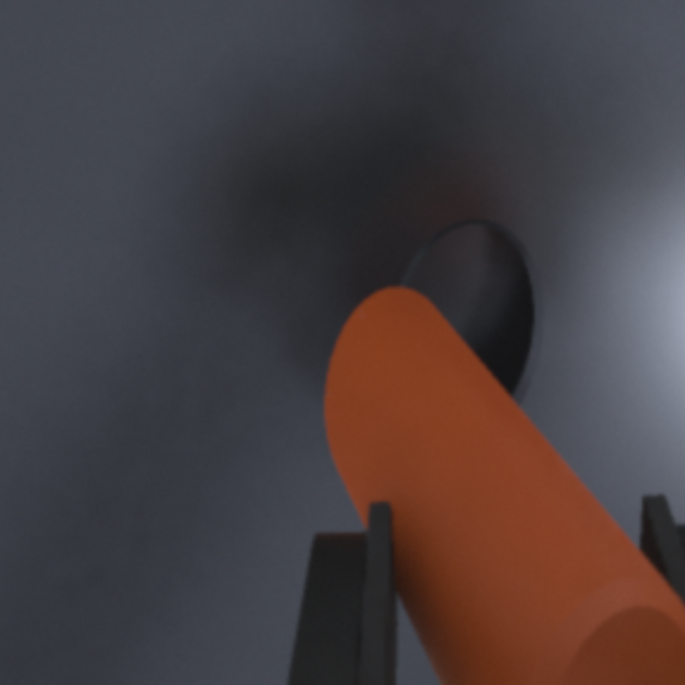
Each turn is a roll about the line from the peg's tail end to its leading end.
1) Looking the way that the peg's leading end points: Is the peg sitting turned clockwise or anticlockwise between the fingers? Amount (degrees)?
0 deg

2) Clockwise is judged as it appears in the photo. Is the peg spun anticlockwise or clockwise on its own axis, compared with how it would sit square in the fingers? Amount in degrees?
0 deg
